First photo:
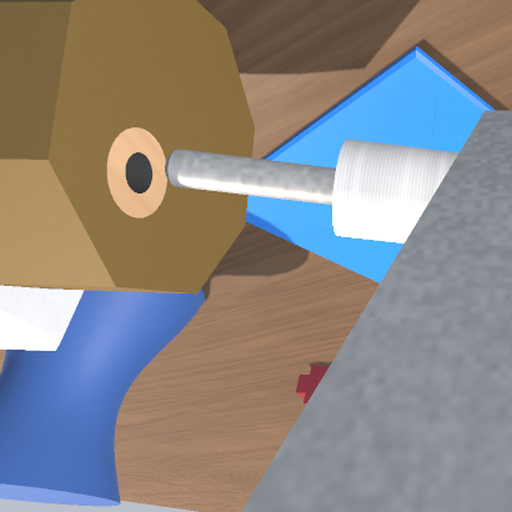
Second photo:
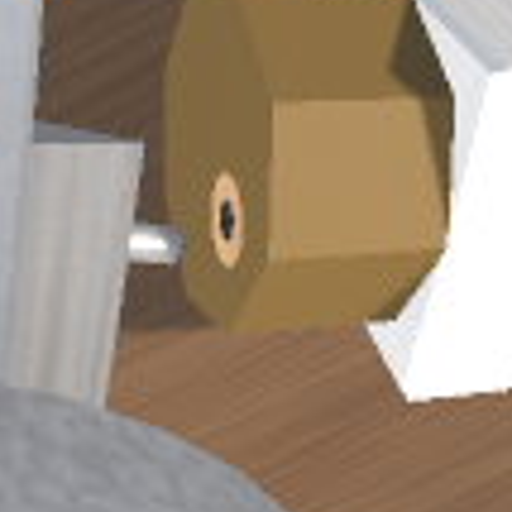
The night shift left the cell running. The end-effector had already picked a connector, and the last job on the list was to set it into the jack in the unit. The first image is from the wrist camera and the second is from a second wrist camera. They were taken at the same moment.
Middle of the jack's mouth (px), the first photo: (139, 173)
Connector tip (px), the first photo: (171, 167)
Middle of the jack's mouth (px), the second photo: (226, 219)

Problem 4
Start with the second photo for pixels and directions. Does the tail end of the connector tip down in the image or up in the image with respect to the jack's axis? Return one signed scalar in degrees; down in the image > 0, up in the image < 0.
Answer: -8.0

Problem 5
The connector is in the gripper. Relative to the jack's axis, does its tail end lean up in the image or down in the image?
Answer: Up
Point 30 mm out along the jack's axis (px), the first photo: (406, 178)

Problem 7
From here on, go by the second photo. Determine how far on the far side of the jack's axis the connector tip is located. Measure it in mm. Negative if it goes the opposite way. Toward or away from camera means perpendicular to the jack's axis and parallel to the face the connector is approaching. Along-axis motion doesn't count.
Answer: +0.7

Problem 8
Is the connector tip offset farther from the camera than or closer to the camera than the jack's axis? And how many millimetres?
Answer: 0.7 mm farther
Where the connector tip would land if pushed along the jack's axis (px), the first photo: (123, 166)
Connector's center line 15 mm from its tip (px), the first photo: (315, 184)
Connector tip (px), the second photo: (178, 246)

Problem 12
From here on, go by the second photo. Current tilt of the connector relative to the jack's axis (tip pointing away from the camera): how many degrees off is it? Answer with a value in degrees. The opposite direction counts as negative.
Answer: +5.8
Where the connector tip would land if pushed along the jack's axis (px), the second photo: (225, 243)
